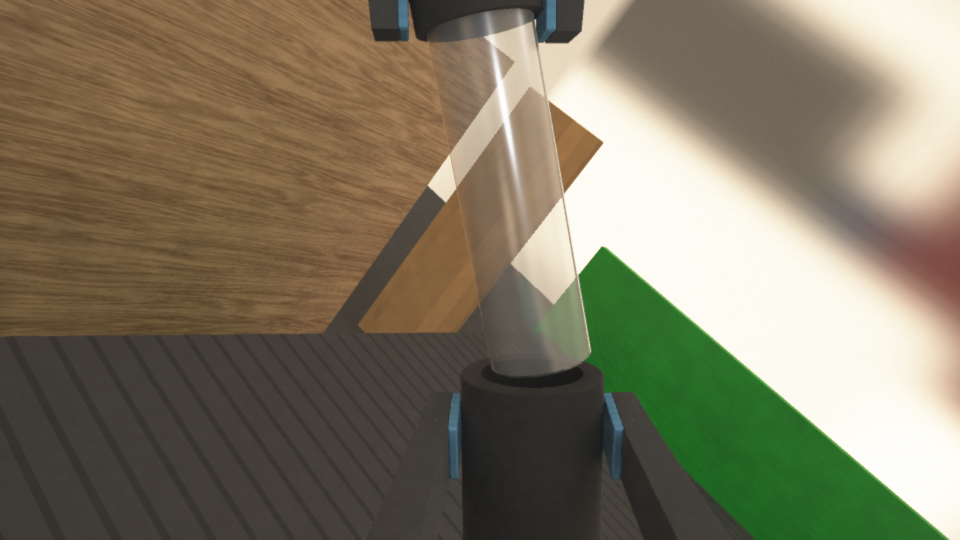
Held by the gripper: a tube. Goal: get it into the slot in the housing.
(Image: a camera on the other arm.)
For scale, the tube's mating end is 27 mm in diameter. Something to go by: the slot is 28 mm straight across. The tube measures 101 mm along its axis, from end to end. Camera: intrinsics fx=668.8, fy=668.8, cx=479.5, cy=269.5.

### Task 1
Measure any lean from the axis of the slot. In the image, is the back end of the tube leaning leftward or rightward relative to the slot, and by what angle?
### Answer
Leftward, 10°
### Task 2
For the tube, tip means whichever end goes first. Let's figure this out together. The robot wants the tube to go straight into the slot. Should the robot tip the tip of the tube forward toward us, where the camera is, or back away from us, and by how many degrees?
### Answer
Forward toward us, 2 degrees.
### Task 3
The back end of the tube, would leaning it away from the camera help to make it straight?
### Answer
Yes
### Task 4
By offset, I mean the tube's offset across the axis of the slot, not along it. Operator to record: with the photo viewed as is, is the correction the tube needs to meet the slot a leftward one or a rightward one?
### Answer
Leftward
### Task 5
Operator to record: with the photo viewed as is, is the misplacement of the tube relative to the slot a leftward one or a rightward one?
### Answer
Rightward
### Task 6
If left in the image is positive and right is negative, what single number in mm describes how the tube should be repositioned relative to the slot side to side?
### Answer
+2.6 mm
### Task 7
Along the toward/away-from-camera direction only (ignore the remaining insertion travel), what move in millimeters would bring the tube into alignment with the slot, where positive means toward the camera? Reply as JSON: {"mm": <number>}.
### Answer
{"mm": -2.0}
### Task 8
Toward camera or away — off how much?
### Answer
2.0 mm toward the camera.
